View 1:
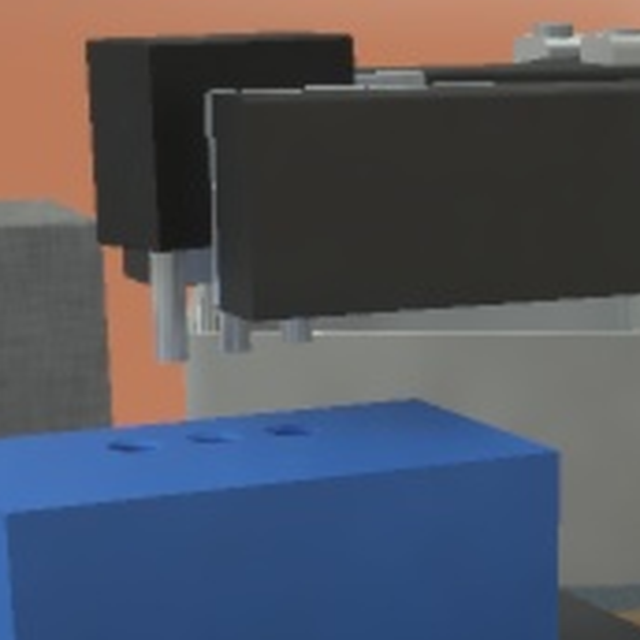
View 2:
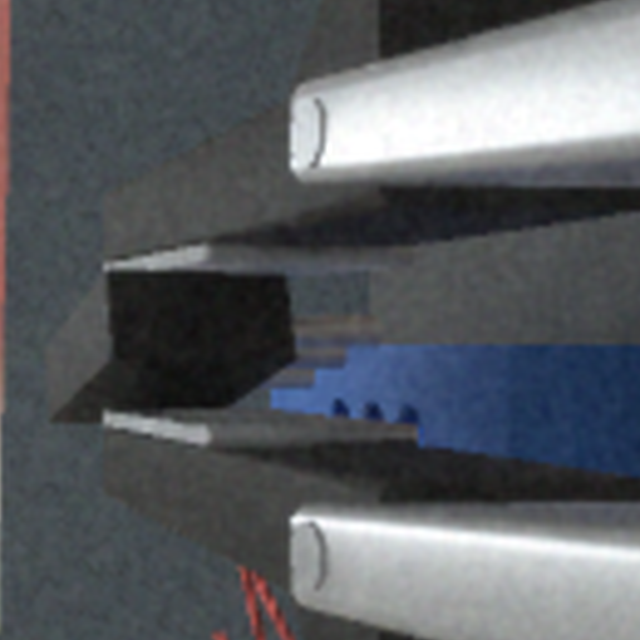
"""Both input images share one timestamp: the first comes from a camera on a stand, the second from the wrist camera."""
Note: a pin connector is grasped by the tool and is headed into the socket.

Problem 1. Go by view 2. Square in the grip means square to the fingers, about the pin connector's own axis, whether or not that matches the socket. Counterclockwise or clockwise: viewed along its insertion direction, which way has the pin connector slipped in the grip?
It has slipped counterclockwise in the grip.
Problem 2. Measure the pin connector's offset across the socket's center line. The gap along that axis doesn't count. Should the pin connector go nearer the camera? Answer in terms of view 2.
No
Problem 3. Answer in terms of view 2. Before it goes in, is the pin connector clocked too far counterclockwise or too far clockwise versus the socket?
counterclockwise
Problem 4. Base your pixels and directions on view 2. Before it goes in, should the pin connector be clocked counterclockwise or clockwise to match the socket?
clockwise
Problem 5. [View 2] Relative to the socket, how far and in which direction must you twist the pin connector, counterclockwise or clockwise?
Twist it 18° clockwise.
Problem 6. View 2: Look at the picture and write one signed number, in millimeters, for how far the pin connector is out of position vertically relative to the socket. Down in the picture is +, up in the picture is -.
-8 mm
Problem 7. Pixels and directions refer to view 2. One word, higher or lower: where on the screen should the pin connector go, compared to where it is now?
lower
